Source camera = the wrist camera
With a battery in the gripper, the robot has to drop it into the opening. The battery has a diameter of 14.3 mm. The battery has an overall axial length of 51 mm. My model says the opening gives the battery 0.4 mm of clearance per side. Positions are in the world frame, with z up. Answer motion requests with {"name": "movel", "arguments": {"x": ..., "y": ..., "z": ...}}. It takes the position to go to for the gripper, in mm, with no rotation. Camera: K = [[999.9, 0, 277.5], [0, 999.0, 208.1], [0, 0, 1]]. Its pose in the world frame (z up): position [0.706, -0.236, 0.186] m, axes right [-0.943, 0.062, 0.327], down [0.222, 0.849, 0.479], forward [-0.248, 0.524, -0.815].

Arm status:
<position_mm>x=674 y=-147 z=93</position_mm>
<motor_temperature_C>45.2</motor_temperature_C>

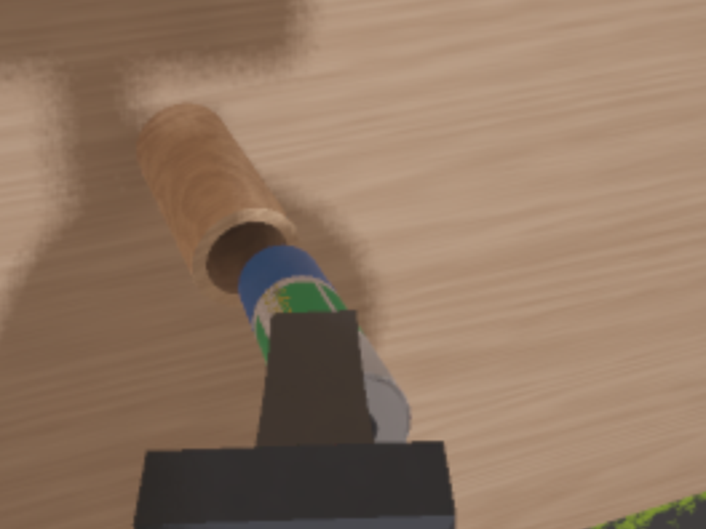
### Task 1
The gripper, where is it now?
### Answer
x=674 y=-147 z=93
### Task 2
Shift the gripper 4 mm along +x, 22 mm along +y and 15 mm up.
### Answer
{"name": "movel", "arguments": {"x": 678, "y": -125, "z": 108}}
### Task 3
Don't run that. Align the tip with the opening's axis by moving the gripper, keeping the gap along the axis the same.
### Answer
{"name": "movel", "arguments": {"x": 677, "y": -147, "z": 93}}
